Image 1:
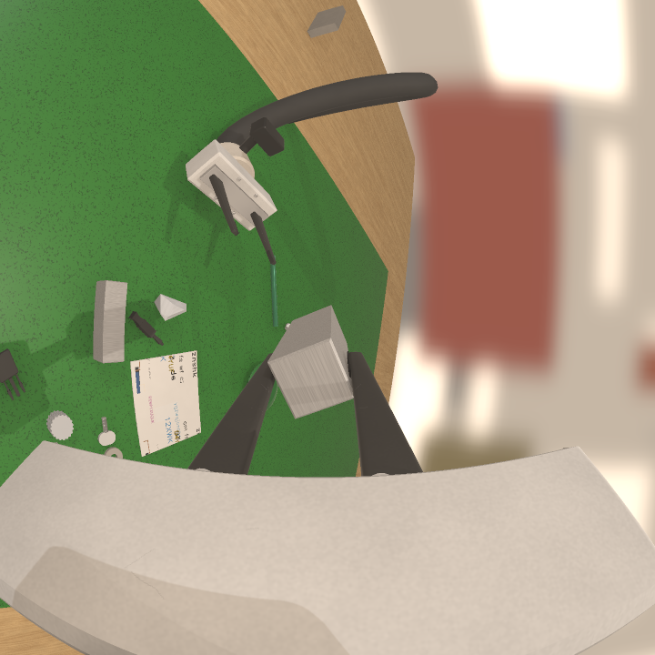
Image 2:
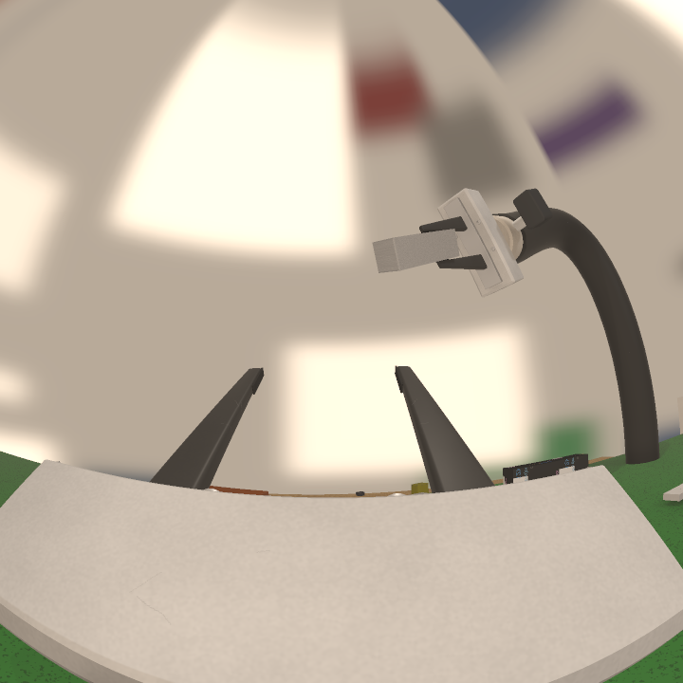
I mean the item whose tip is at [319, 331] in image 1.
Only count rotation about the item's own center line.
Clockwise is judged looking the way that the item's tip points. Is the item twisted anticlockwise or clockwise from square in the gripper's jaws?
Anticlockwise
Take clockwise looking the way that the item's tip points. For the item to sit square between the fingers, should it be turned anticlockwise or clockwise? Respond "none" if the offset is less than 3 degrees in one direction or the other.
Clockwise
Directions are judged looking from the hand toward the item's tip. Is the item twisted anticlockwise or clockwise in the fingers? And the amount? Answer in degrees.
21 degrees anticlockwise
